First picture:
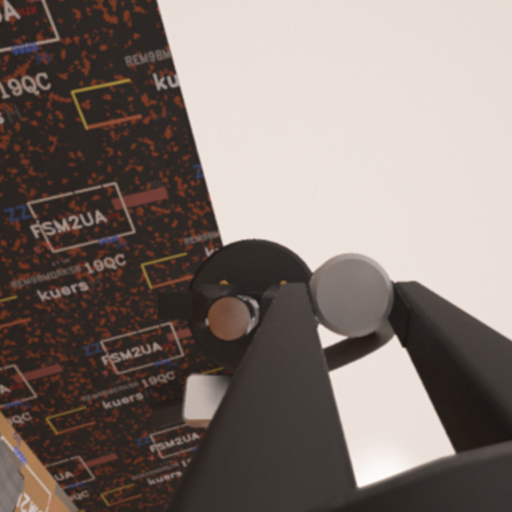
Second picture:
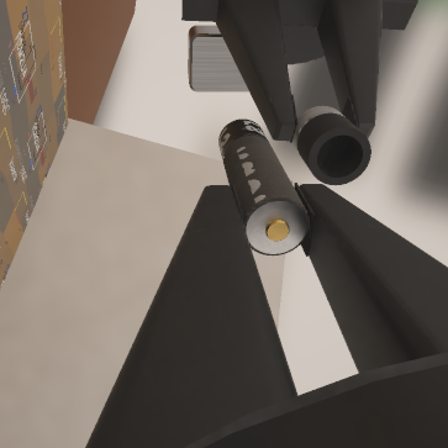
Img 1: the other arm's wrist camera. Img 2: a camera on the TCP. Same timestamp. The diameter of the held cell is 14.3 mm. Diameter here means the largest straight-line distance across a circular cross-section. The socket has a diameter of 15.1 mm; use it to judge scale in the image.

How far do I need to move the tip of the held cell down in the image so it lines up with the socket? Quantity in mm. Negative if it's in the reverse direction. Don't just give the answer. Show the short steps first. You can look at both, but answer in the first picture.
Tip at (228, 318), socket at (339, 295)
Gap along the axis ≈ 3.1 mm
Pushed straight in, it lands at (227, 318)
Its miss has a component of 23.5 px down in the image
Scale that way ≈ 3.4 px/mm
Offset = 23.5 / 3.4 = 6.9 mm
Answer: -6.9

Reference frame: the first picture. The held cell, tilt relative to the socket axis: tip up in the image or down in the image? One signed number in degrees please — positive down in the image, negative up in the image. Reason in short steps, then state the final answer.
Tip at (228, 318)
50 mm back along its center line: (243, 313)
If it were straight, that would be at (243, 313)
The difference has a component of 0.0 px down in the image
At about 2.41 px/mm, that's 0.0 / 2.41 = 0.0 mm
Its back end leans asin(0.0 / 50) = 0° that way
Answer: 0

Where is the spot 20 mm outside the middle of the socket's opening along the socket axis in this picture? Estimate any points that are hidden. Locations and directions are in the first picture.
(331, 295)

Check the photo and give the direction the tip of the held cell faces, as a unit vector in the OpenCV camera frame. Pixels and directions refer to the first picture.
[0.00, -0.09, -1.00]

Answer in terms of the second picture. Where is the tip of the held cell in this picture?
(241, 140)

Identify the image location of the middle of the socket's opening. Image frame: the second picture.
(339, 156)

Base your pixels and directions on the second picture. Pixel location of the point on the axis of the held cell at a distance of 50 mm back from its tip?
(276, 228)

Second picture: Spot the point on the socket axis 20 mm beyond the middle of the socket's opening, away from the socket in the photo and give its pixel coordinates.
(363, 184)

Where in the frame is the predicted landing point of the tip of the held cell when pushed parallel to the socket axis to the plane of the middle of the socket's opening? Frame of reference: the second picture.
(240, 137)
